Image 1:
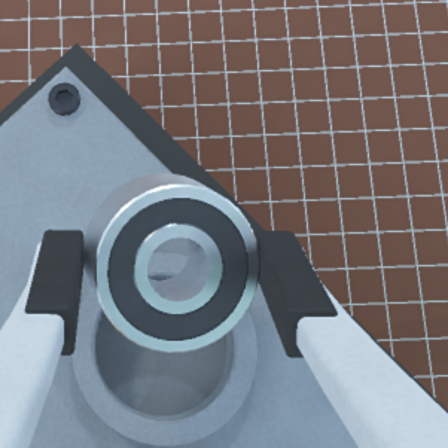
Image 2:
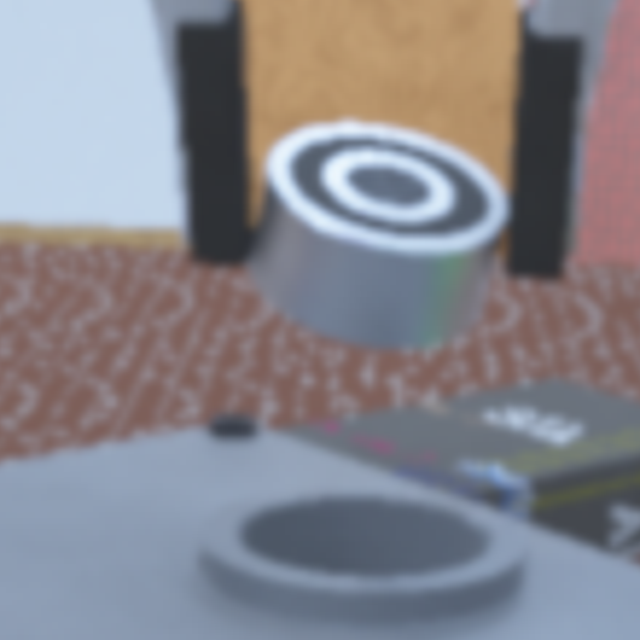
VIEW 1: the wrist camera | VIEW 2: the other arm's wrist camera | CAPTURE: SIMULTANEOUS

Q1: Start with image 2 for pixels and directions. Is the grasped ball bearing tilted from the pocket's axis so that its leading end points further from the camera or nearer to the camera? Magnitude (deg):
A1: 19° further
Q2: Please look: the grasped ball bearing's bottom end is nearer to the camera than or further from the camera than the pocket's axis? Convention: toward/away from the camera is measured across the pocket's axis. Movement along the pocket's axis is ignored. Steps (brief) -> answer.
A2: Leading end at [366, 282], pocket at [364, 533]
Gap along the axis ≈ 24.7 mm
Pushed straight in, it lands at [359, 490]
Its miss has a component of 43.4 px further from the camera
Scale that way ≈ 2.72 px/mm
Offset = 43.4 / 2.72 = 16.0 mm
Answer: Further
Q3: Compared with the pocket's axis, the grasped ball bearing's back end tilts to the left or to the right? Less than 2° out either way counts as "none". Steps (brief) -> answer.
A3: Leading end at [366, 282]
10 mm back along its center line: [384, 206]
If it were straight, that would be at [369, 194]
The difference has a component of 14.8 px to the right
At about 8.97 px/mm, that's 14.8 / 8.97 = 1.6 mm
Its back end leans asin(1.6 / 10) = 9° that way, so its leading end points to the left
Answer: Right
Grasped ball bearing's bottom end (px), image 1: [160, 250]
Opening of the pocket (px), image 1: [164, 346]
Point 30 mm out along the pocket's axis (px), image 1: [172, 347]
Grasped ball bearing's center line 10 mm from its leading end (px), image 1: [174, 265]
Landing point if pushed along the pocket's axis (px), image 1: [155, 263]
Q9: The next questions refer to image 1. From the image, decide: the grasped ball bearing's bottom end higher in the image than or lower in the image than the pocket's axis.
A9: Higher
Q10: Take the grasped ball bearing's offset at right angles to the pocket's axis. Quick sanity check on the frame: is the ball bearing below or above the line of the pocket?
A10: Above
